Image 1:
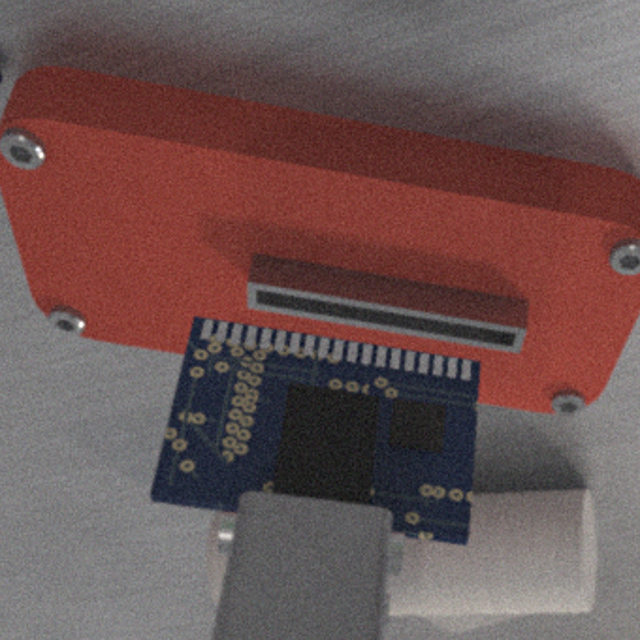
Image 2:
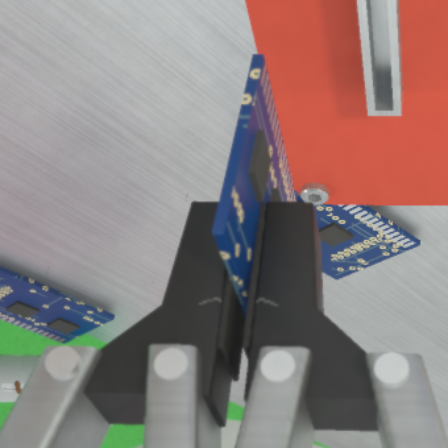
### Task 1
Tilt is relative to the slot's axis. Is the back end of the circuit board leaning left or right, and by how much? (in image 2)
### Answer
Left, 4°
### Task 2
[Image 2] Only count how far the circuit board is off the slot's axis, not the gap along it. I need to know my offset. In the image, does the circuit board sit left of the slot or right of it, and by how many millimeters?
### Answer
Left of it, 14.4 mm
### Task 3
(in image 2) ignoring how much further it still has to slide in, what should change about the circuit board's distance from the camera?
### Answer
make it closer
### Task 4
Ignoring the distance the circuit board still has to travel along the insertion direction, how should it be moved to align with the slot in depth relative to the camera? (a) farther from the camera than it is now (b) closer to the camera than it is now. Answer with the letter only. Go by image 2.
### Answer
b
